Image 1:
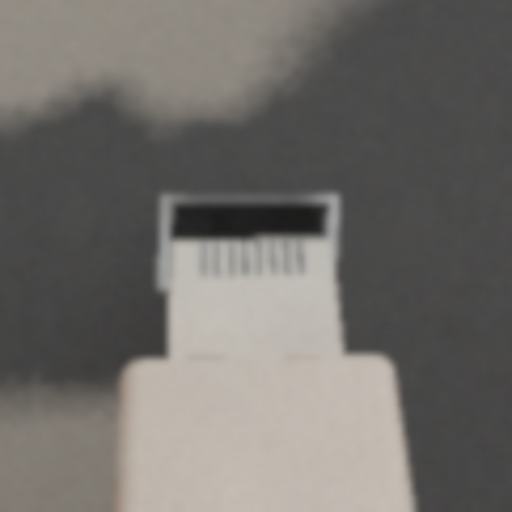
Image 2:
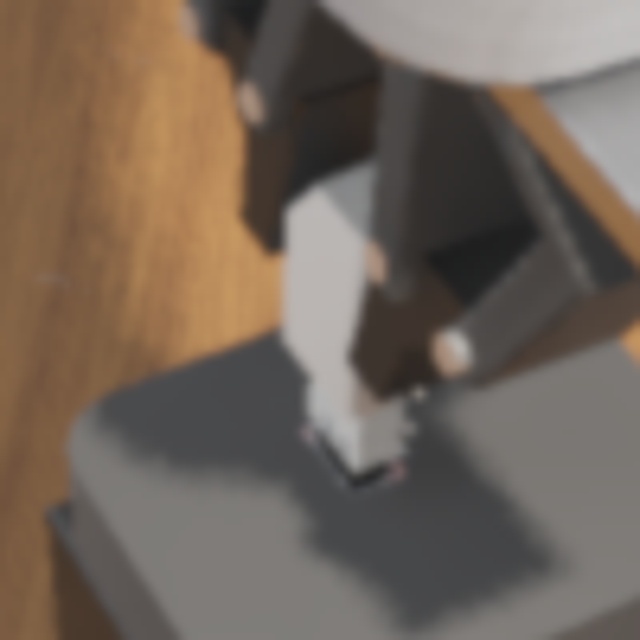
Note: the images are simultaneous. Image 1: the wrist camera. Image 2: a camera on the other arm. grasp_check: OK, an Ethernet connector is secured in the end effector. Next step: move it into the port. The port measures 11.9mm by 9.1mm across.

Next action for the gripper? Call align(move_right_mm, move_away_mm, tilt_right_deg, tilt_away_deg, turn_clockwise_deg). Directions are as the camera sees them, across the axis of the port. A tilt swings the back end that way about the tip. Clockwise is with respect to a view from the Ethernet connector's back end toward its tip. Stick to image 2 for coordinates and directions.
align(0.0, 0.0, -1, 1, 2)
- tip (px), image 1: [250, 275]
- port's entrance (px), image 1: [248, 242]
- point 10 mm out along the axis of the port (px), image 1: [255, 340]
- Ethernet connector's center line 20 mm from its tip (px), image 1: [260, 502]
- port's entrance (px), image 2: [353, 451]
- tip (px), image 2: [354, 434]
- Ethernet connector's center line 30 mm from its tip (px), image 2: [365, 281]
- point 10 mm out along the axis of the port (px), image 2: [356, 402]
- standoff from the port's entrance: 3.6 mm
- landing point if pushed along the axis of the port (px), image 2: [353, 451]
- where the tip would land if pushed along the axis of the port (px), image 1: [248, 242]
